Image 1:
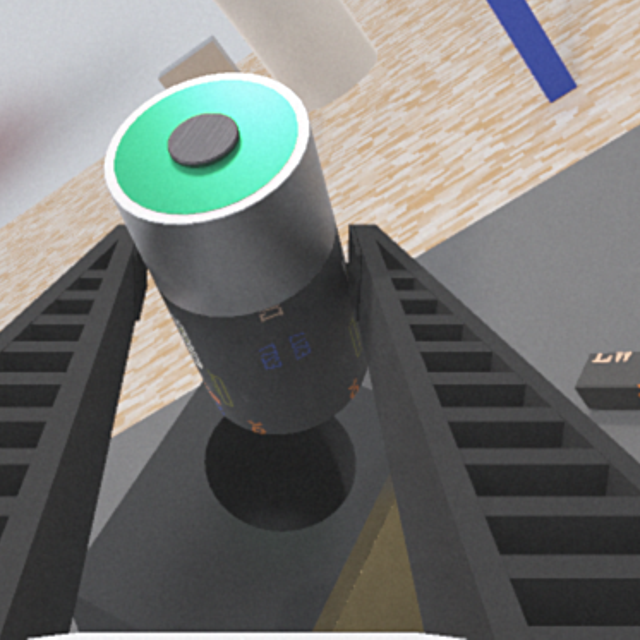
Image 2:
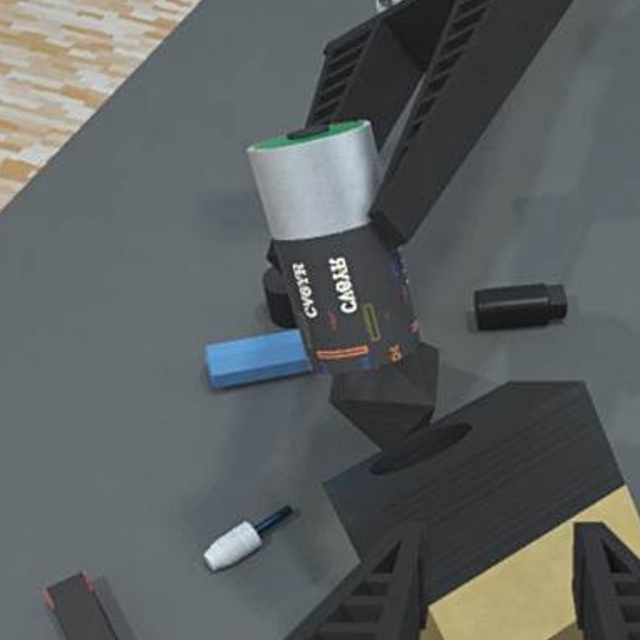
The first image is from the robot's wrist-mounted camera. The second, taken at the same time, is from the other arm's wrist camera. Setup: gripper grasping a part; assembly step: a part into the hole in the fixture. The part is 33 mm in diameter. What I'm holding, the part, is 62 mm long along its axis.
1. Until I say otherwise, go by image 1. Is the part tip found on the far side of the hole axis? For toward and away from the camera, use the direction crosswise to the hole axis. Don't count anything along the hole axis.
yes
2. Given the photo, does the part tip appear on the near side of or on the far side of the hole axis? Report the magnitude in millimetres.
3.6 mm to the far side
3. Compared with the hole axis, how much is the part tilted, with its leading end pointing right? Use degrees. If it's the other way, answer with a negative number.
+13.7
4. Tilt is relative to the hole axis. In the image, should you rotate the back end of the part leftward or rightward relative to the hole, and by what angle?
Rightward, 13.7°
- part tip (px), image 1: (286, 361)
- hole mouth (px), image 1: (280, 459)
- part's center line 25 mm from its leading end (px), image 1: (257, 284)
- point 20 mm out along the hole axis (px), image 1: (282, 411)
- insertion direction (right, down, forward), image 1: [0.00, 0.68, 0.74]
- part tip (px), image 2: (365, 353)
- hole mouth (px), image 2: (420, 448)
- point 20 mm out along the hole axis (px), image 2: (392, 388)
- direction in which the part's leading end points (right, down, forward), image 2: [0.19, 0.87, 0.45]
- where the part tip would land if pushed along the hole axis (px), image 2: (412, 454)
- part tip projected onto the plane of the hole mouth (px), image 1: (282, 445)
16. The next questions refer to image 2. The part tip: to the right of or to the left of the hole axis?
left
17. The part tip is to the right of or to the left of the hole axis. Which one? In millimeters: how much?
2.8 mm left
